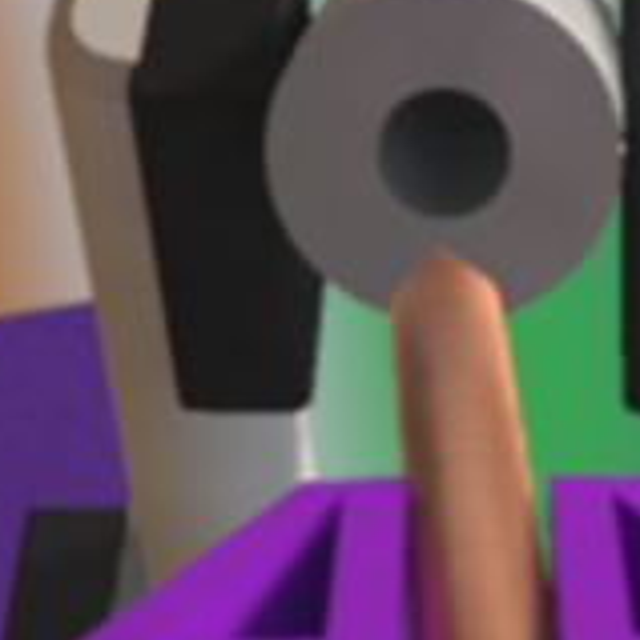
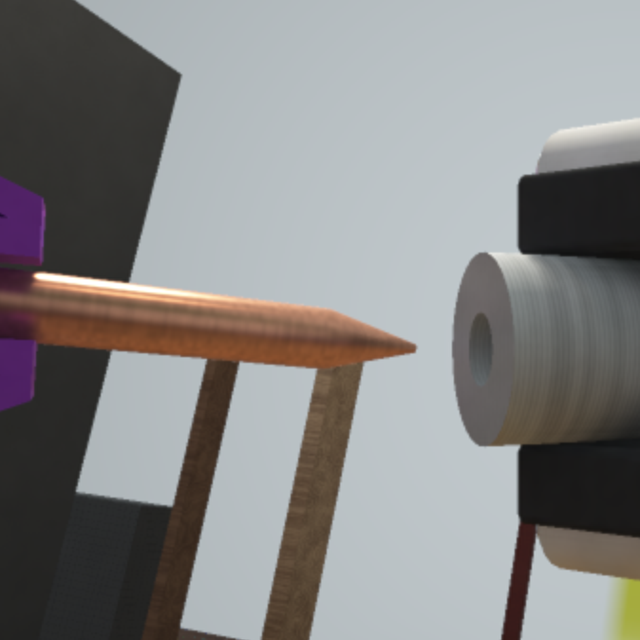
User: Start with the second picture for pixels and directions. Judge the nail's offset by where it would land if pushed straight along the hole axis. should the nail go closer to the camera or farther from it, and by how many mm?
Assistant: farther from the camera, 3 mm

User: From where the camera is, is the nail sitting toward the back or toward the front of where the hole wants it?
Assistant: front

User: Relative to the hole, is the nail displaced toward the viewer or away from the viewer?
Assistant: Toward the viewer

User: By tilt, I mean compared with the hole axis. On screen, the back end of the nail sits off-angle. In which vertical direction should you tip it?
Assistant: Down

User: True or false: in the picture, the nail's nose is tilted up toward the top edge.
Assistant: False

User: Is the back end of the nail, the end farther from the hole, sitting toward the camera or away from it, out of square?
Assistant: Toward the camera

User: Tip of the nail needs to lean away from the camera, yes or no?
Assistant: No
